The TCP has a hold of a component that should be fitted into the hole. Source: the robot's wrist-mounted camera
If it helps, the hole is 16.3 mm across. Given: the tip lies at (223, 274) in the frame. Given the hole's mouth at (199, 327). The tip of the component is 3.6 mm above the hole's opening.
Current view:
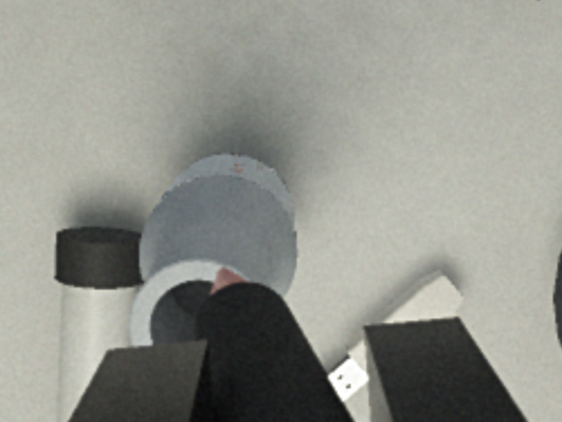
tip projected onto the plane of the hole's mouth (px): (224, 269)
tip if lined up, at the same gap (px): (197, 333)

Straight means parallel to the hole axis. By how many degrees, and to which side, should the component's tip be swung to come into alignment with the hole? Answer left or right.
7 degrees, right

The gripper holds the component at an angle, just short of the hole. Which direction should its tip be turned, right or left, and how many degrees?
Right, 7 degrees
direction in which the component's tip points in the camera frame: [-0.23, -0.19, 0.96]
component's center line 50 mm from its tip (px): (257, 364)
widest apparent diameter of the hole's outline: 99 px
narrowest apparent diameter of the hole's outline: 93 px
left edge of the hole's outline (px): (149, 328)

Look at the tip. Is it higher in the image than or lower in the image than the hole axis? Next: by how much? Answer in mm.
higher, 9.8 mm
